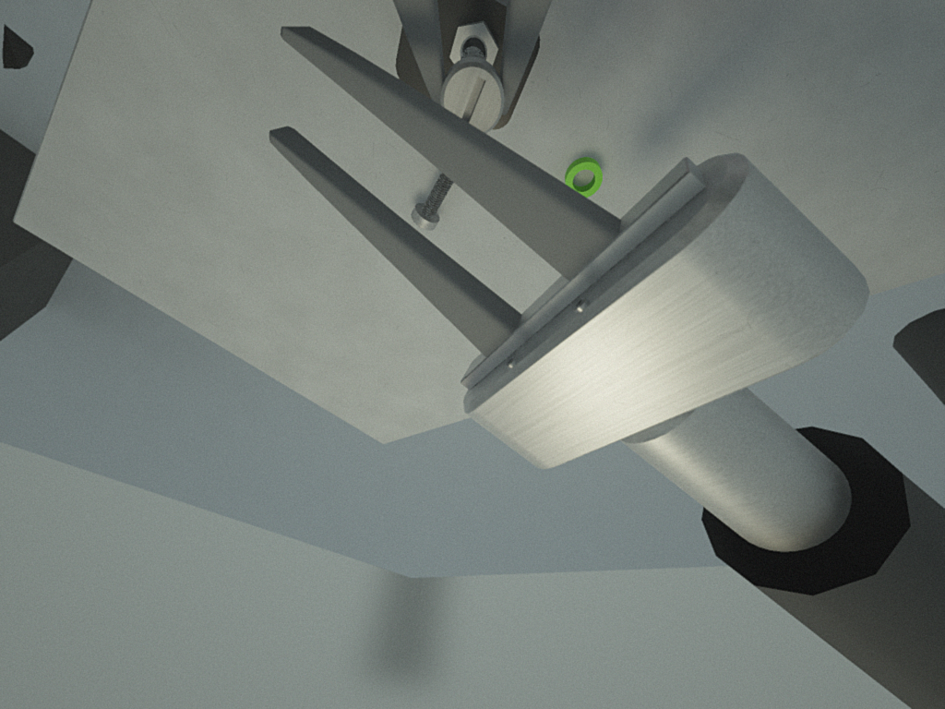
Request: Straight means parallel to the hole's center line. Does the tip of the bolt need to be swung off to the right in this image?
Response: Yes.
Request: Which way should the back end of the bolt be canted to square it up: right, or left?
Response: It should be canted left.
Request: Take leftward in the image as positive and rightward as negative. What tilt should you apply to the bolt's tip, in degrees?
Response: -5°
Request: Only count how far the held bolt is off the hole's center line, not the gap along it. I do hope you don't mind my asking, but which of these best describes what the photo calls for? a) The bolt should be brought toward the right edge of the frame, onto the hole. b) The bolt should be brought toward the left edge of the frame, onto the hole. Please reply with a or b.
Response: b
